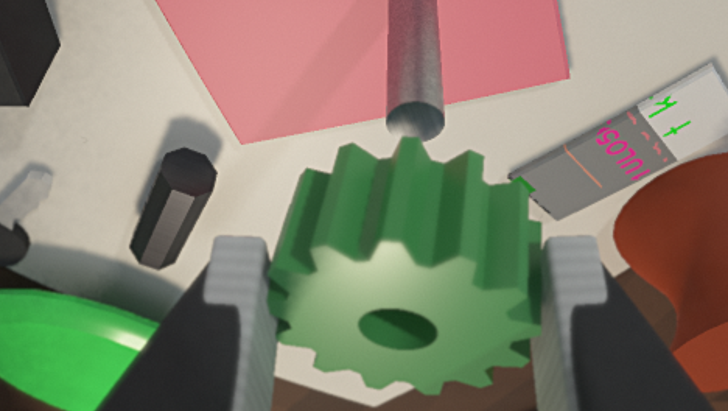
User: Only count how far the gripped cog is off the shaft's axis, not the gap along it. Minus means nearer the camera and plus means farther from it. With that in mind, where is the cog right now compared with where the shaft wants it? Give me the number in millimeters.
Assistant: +3 mm
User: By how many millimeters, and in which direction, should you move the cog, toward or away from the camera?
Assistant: 3 mm toward the camera
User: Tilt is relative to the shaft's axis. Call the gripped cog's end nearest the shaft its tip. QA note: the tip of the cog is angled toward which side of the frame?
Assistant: Right
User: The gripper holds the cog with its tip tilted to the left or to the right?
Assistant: The tip is tilted to the right.
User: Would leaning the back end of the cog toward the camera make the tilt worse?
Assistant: Yes
